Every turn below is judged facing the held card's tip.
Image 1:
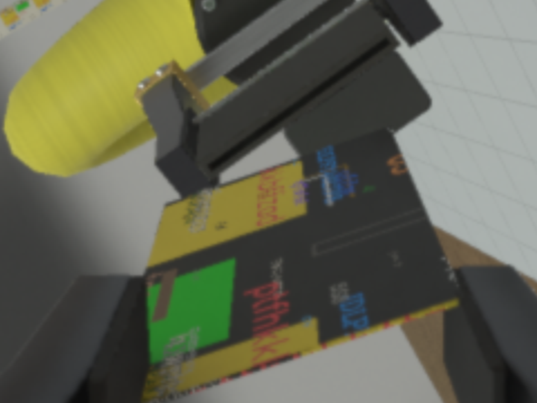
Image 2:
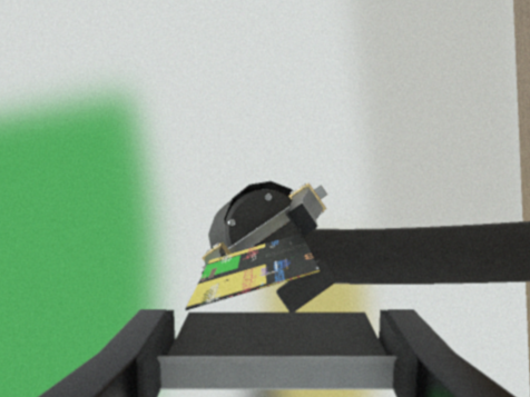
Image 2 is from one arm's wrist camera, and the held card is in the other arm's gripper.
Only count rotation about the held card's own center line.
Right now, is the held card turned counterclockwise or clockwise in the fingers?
clockwise
